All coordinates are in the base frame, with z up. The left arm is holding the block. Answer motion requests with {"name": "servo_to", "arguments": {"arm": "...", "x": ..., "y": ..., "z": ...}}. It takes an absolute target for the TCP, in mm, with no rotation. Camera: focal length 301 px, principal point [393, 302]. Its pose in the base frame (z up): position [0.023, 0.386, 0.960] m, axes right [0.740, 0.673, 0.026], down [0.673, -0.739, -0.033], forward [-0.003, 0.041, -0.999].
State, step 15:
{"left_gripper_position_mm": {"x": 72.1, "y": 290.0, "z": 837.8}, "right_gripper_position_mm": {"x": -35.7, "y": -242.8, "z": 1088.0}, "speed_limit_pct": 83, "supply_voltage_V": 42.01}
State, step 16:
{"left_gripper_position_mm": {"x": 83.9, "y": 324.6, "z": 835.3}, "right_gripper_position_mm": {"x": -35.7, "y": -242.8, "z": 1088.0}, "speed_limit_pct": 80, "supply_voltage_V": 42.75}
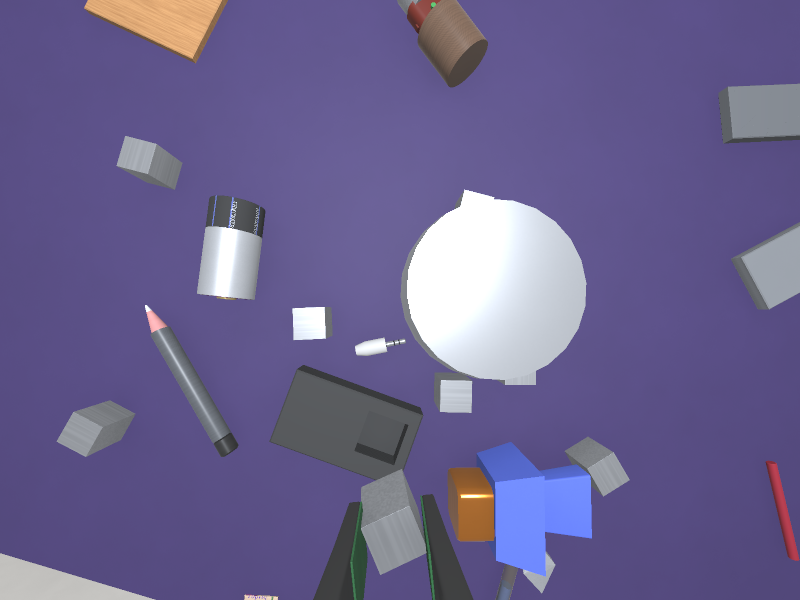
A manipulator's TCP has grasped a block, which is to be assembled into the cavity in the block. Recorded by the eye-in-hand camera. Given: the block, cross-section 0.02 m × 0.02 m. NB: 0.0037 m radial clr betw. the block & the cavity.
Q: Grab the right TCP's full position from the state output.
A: {"x": -35.7, "y": -242.8, "z": 1088.0}
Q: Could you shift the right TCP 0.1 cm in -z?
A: {"name": "servo_to", "arguments": {"arm": "right", "x": -35.7, "y": -242.8, "z": 1087.0}}
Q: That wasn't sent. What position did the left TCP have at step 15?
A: {"x": 72.1, "y": 290.0, "z": 837.8}
